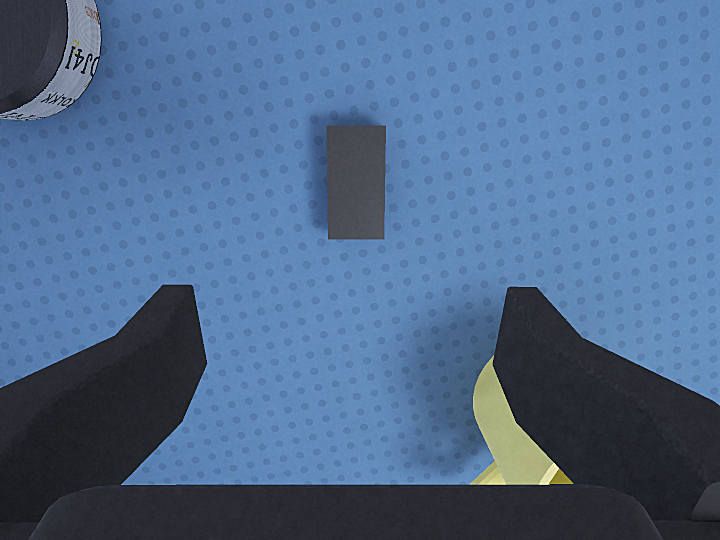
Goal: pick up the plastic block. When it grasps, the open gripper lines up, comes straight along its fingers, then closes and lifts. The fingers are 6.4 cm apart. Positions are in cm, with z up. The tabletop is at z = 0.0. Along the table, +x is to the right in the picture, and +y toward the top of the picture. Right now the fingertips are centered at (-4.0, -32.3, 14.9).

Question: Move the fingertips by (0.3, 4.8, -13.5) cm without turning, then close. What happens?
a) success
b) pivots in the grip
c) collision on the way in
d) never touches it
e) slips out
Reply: a
